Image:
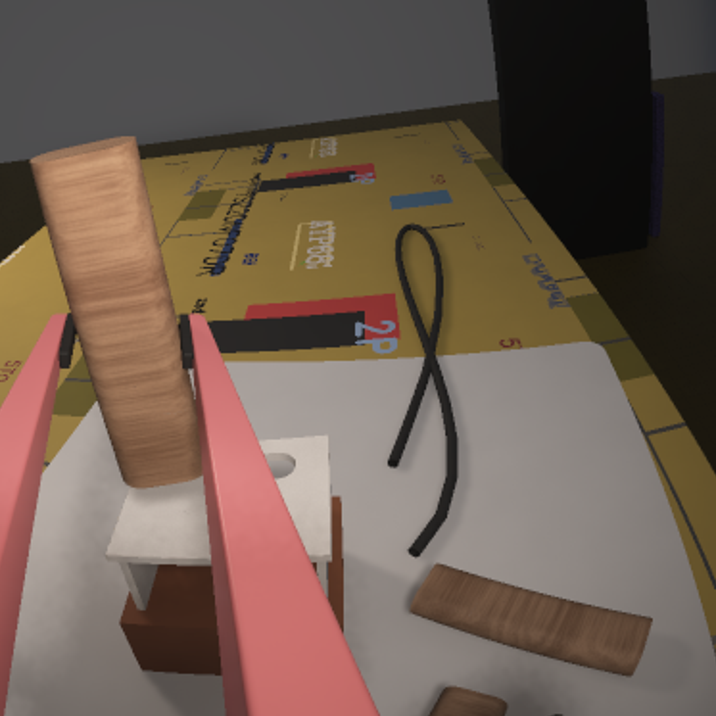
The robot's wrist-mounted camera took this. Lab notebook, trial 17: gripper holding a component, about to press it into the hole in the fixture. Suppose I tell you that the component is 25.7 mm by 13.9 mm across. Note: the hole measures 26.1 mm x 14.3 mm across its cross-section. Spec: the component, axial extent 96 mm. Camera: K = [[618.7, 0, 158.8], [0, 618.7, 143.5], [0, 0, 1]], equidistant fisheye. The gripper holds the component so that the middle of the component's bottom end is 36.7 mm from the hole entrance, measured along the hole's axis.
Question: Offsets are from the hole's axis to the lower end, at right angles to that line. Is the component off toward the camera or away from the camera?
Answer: toward the camera
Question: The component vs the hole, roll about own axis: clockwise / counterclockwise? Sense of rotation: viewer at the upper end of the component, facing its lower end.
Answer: Counterclockwise
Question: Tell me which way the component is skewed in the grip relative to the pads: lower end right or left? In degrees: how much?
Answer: 12 degrees right
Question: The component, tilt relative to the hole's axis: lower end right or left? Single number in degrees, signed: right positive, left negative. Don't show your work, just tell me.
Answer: 1
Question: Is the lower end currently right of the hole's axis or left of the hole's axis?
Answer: Left
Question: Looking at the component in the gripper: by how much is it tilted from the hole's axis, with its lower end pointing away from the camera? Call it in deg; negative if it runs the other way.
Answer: -2
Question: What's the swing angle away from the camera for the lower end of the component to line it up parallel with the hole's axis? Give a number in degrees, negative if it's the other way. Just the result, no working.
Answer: 2
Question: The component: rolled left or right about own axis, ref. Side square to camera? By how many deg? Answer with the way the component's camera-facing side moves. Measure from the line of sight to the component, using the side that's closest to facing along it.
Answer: 9 degrees left
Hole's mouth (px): (260, 466)
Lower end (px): (166, 469)
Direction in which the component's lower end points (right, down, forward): [0.21, 0.96, 0.18]
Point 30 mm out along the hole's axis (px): (250, 404)
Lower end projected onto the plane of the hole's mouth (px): (187, 547)
